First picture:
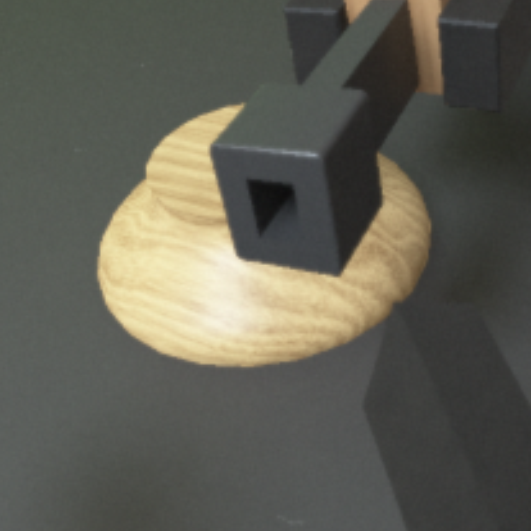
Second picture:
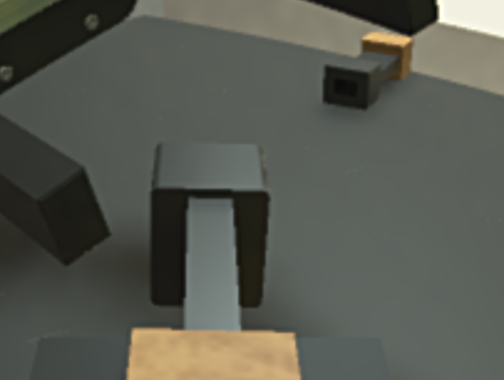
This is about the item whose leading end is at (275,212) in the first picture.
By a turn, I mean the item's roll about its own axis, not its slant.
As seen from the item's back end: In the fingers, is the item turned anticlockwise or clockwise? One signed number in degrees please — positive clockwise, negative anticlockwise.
+2
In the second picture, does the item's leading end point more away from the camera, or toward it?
away
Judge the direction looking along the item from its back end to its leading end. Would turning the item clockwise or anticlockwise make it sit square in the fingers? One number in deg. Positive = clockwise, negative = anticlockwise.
-2
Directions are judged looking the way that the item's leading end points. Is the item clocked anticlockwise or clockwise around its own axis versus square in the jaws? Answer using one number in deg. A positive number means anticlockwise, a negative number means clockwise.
-2
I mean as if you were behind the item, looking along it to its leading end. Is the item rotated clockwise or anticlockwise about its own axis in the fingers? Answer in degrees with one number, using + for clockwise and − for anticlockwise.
+2
